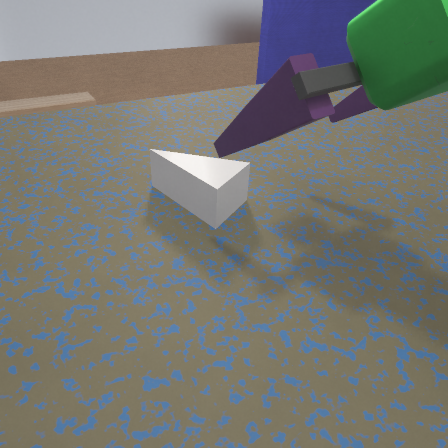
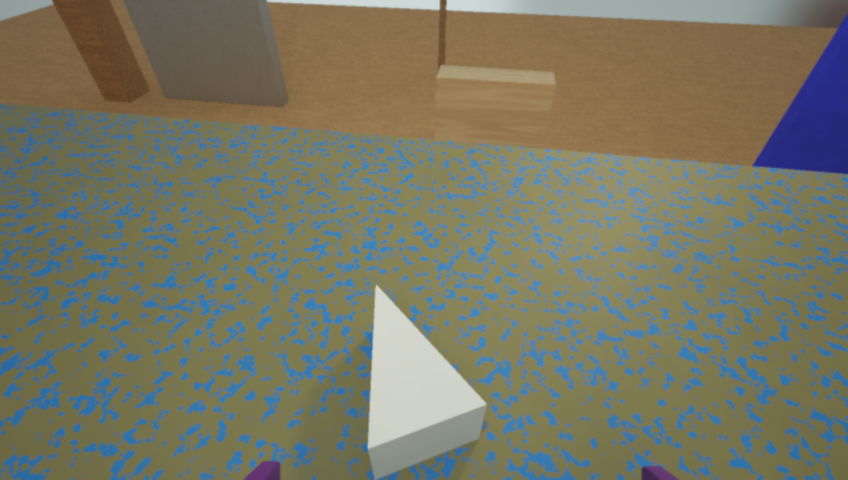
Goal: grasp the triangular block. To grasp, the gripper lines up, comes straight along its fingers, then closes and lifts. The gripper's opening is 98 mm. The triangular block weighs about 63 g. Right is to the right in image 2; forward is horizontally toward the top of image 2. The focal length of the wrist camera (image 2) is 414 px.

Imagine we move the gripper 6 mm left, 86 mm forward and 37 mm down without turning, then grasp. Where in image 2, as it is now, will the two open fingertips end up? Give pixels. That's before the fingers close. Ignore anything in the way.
[331, 308] and [533, 310]

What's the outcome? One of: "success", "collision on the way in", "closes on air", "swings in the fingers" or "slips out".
closes on air
